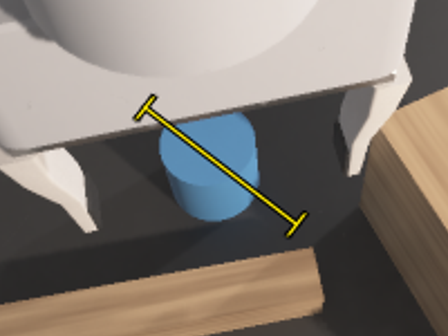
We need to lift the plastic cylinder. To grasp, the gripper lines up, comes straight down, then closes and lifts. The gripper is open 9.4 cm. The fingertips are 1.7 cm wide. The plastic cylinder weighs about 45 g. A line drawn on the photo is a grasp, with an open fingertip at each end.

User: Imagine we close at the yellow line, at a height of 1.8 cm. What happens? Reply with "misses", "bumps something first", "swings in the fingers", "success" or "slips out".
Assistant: success
